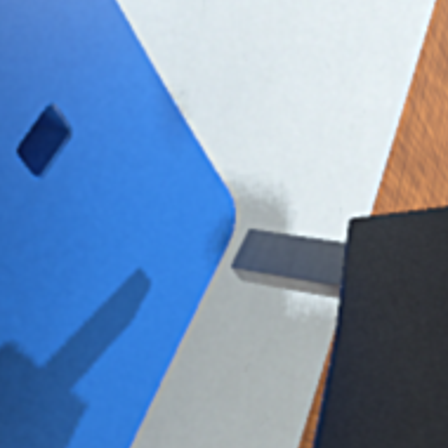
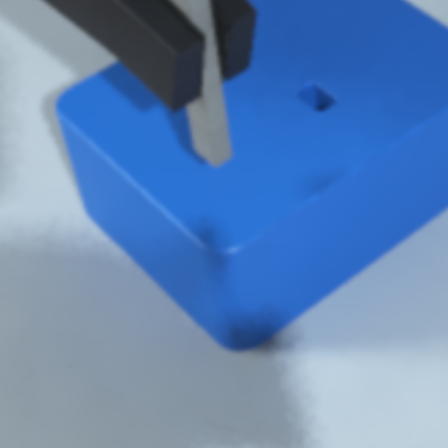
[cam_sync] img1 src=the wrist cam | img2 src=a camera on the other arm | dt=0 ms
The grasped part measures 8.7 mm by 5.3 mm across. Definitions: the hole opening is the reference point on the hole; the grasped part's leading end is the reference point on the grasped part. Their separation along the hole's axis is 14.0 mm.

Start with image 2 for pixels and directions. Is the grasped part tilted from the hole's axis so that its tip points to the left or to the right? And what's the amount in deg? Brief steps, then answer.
Tip at [213, 152]
30 mm back along its center line: [197, 55]
If it were straight, that would be at [197, 55]
The difference has a component of 0.0 px to the right
At about 4.67 px/mm, that's 0.0 / 4.67 = 0.0 mm
Its rear end leans asin(0.0 / 30) = 0° that way
=> 0°
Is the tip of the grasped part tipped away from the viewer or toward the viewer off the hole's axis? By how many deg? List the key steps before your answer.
If it were straight, the grasped part would be seen about 45° from end-on
It's seen about 45° from end-on
Its rear end leans 45 - 45 = 0°
=> 0°
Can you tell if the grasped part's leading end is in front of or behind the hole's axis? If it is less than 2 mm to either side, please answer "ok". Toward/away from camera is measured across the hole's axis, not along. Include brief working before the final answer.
Image 2: tip at [213, 152], hole at [316, 96]
Image 1: tip at [245, 254], hole at [45, 141]
Let g be the gap along the axis, d the offset away from image 2's camera, and s the offset to the right in image 2
s ≈ -26.7 mm
In image 2 it looks -11.4 mm out along the axis: 0.73 g + 0.68 d + 0.04 s = -11.4
In image 1 it looks 37.0 mm out along the axis: 0.67 g - 0.7 d - 0.24 s = 37.0
Solving: g = 14.0 mm, d = -30.3 mm
=> In front
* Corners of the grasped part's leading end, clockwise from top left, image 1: [249, 226], [260, 243], [242, 282], [230, 266]
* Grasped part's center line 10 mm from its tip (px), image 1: [294, 262]
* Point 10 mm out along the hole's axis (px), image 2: [314, 67]
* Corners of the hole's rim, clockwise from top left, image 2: [294, 93], [313, 81], [338, 99], [319, 111]
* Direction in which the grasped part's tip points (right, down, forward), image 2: [0.04, 0.68, 0.73]
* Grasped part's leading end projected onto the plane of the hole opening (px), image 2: [219, 192]
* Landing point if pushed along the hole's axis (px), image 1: [183, 243]
